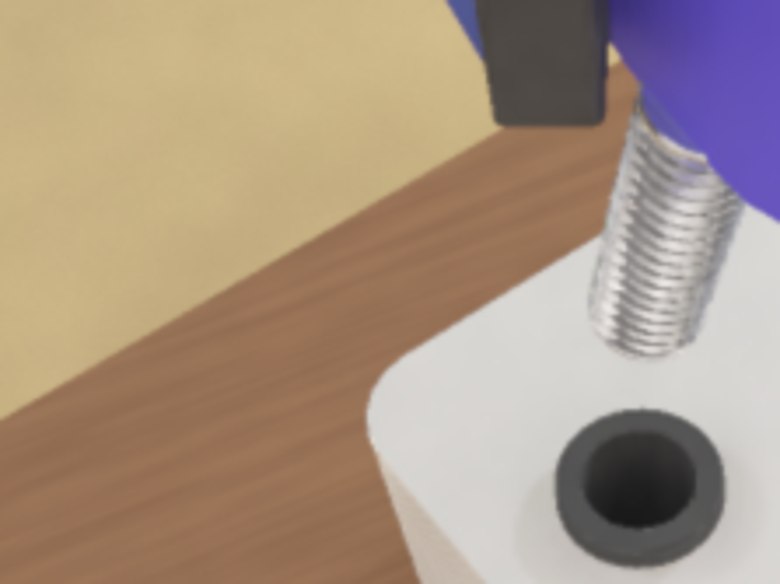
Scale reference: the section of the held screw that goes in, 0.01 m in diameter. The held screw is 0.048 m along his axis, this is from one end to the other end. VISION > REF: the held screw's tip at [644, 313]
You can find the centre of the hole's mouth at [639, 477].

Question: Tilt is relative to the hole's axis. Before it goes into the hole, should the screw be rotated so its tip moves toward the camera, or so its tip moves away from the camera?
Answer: It should be rotated so its tip moves toward the camera.

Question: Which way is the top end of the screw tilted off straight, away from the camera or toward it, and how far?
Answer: Toward the camera, 5 degrees

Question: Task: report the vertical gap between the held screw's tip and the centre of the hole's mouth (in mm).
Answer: 22.4

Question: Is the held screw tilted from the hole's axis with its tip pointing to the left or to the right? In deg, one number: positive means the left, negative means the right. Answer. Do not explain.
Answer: 11

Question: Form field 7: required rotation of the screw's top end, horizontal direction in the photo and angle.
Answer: Left, 11°

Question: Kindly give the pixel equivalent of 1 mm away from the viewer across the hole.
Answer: 9.1

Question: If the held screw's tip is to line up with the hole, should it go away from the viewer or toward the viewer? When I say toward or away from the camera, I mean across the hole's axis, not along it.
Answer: Toward

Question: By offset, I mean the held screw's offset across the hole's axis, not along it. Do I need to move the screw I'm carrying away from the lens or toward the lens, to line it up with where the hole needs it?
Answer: I need to move it toward the lens.

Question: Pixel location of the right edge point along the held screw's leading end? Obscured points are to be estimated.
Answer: [701, 315]

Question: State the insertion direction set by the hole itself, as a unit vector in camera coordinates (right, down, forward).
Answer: [0.00, 0.47, 0.89]

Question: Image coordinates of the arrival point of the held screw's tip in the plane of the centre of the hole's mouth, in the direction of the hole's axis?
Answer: [654, 457]

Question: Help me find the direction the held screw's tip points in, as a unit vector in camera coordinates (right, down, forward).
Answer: [-0.20, 0.39, 0.90]

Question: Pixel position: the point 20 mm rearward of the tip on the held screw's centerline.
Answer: [689, 164]
